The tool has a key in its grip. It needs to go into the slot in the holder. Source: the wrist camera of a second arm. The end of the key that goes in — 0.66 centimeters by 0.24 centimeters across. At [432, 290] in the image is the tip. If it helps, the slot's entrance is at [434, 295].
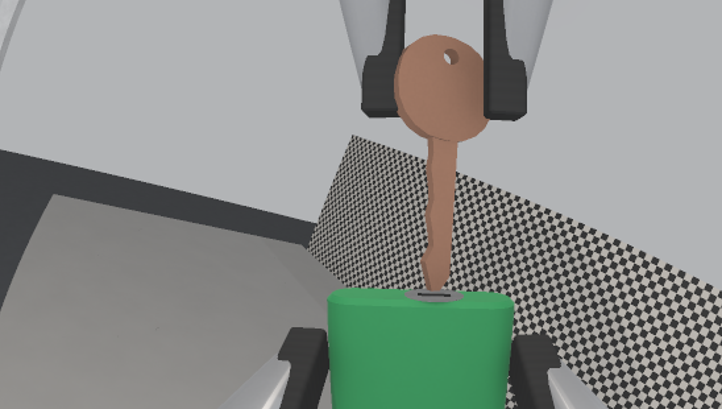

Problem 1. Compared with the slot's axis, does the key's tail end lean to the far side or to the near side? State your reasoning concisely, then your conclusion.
Tip at [432, 290]
50 mm back along its center line: [446, 68]
If it were straight, that would be at [441, 64]
The difference has a component of 3.8 px to the far side
At about 1.41 px/mm, that's 3.8 / 1.41 = 2.7 mm
Its tail end leans asin(2.7 / 50) = 3° that way, so its tip points to the near side
Answer: Far side

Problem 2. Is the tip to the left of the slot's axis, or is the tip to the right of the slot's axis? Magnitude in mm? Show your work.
Tip at [432, 290], slot at [434, 295]
Gap along the axis ≈ 0.2 mm
Pushed straight in, it lands at [432, 291]
Its miss has a component of 1.3 px left
Scale that way ≈ 4.64 px/mm
Offset = 1.3 / 4.64 = 0.3 mm
Answer: Left, 0.3 mm

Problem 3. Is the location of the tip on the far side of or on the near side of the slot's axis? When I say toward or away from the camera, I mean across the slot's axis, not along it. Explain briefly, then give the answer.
Tip at [432, 290], slot at [434, 295]
Gap along the axis ≈ 0.2 mm
Pushed straight in, it lands at [432, 291]
Its miss has a component of 3.7 px to the far side
Scale that way ≈ 1.02 px/mm
Offset = 3.7 / 1.02 = 3.6 mm
Answer: Far side

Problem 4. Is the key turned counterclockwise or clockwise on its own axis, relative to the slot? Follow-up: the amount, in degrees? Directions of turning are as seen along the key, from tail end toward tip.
Counterclockwise, 29°

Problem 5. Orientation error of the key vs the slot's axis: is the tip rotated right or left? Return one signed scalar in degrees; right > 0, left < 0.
-1

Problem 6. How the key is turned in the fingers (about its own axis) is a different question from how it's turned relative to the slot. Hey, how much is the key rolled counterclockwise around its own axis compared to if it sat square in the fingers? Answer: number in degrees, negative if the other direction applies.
+29

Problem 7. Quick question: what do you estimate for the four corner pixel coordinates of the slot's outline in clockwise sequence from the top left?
[417, 293], [450, 294], [450, 296], [417, 295]

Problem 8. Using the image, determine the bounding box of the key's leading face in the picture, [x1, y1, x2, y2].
[426, 289, 439, 291]

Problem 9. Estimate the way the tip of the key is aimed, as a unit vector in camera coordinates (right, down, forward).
[-0.06, 0.99, 0.12]
